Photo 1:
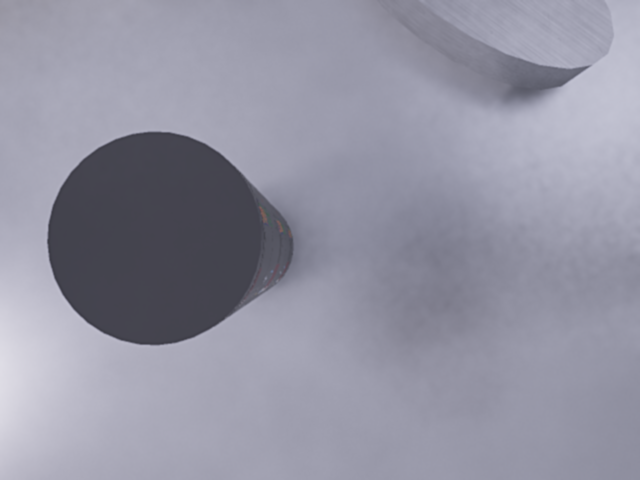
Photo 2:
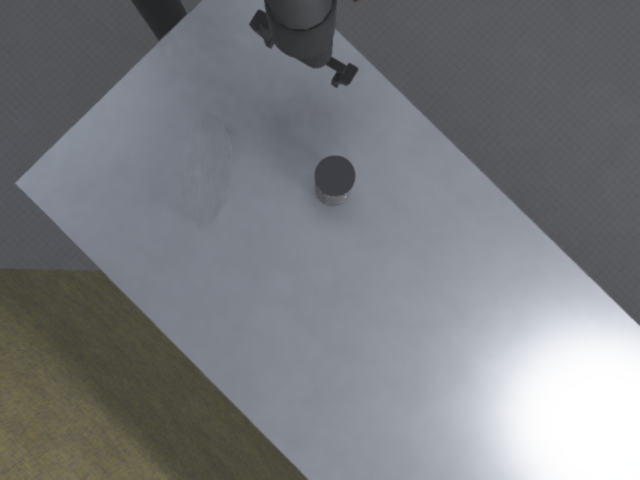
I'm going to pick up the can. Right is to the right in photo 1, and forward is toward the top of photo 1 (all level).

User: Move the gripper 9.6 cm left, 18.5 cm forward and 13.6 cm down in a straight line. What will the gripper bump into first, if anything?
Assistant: The oval solid steel block
